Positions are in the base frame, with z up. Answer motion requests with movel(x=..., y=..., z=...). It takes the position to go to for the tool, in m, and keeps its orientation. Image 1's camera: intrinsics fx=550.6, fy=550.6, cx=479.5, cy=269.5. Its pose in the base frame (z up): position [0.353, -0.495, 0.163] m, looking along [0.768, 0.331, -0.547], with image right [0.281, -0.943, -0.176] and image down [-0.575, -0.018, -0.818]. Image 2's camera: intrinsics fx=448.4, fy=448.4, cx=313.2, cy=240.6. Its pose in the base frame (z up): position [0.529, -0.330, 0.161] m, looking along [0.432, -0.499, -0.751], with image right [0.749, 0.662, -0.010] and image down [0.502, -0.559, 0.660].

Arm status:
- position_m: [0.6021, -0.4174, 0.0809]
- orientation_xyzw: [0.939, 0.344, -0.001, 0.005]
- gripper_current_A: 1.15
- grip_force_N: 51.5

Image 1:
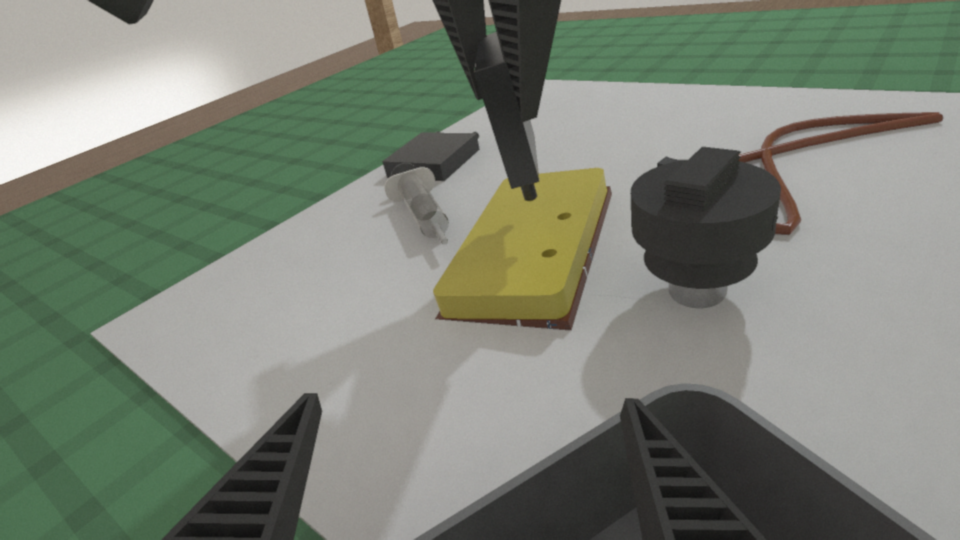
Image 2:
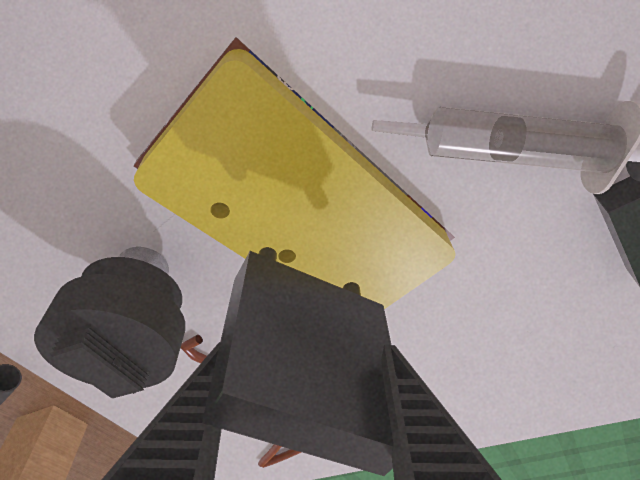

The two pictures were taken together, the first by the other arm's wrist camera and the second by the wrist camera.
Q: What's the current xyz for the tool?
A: [0.6021, -0.4174, 0.0809]
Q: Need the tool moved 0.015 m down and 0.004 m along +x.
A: movel(x=0.6061, y=-0.4174, z=0.0659)
